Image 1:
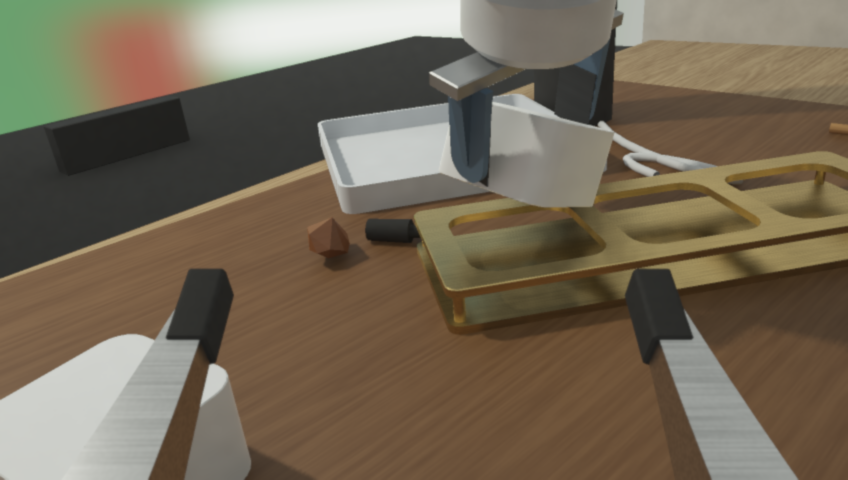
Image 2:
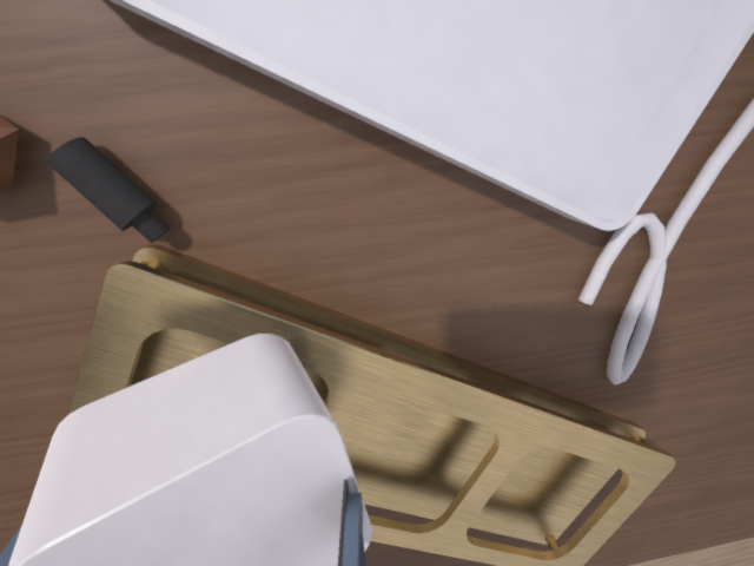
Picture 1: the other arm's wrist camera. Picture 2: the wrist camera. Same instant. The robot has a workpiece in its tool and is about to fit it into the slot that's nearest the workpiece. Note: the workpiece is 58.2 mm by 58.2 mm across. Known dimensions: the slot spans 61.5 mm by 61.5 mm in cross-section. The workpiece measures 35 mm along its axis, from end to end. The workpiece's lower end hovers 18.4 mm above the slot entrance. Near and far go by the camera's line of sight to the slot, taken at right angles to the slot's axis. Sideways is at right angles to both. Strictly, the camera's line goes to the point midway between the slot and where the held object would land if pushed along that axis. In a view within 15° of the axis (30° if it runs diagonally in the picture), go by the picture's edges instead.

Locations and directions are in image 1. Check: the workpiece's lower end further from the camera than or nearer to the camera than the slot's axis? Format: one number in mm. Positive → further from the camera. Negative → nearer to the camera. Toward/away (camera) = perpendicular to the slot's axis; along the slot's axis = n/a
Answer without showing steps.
9.6

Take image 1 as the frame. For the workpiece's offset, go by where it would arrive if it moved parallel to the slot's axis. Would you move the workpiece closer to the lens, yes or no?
Yes

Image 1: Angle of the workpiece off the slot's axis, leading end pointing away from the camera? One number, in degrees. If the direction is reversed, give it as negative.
-13

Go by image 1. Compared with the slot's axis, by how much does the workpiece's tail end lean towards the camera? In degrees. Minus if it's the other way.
-13
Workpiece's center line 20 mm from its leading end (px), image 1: [527, 145]
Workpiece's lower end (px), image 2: [215, 444]
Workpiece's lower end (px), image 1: [516, 188]

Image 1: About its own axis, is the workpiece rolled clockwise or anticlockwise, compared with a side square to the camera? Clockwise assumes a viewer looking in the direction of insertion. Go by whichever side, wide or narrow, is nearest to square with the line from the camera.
Clockwise
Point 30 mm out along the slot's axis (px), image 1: [521, 171]
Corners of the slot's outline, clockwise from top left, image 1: [443, 218], [562, 200], [615, 251], [474, 275]
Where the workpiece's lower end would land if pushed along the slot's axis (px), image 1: [517, 225]
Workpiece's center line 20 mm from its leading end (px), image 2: [225, 503]

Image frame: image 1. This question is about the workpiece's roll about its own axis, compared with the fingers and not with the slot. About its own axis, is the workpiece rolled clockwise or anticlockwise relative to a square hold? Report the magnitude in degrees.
10° anticlockwise
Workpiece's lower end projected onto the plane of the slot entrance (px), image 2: [231, 401]
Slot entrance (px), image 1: [523, 233]
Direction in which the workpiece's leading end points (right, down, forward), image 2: [-0.47, -0.36, 0.81]
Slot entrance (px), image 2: [220, 423]
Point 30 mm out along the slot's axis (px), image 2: [190, 505]
